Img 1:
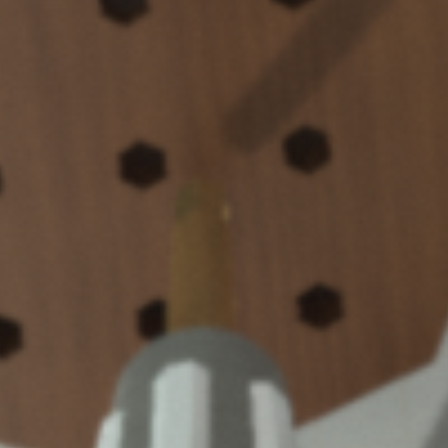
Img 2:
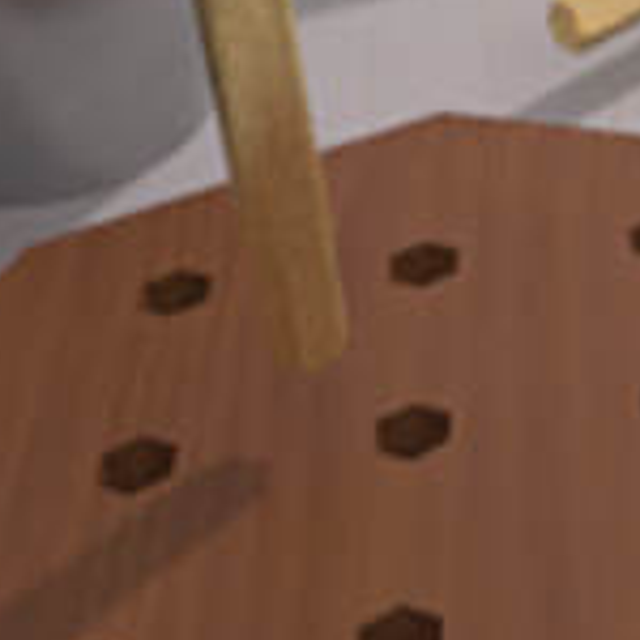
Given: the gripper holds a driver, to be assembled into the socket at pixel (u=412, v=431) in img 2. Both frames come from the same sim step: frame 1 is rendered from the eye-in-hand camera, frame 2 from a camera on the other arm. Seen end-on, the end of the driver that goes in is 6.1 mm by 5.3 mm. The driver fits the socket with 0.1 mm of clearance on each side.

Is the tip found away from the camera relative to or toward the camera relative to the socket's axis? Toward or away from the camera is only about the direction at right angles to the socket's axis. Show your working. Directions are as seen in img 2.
Img 2: tip at (308, 350), socket at (412, 431)
Img 1: tip at (201, 201), socket at (142, 165)
Let g be the gap along the axis, d the offset away from img 2's camera, and s the offset to the right in img 2
s ≈ -6.0 mm
In img 2 it looks 7.1 mm out along the axis: 0.77 g + 0.64 d + 0.02 s = 7.1
In img 1 it looks 3.3 mm out along the axis: 0.34 g + 0.87 d + 0.35 s = 3.3
Solving: g = 6.2 mm, d = 3.8 mm
=> away
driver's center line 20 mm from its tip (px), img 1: (201, 275)
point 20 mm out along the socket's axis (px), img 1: (134, 231)
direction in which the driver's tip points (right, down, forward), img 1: [-0.02, -0.22, 0.98]
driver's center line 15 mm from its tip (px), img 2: (275, 174)
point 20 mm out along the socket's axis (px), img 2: (373, 200)
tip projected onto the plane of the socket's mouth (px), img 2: (321, 416)
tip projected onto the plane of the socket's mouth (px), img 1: (200, 183)
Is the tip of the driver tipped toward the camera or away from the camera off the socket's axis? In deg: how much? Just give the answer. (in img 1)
0°
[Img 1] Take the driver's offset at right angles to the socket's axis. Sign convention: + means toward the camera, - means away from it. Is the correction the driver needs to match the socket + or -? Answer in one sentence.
The correction is +.
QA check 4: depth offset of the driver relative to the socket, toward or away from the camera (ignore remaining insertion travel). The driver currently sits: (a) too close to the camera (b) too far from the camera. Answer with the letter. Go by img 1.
b
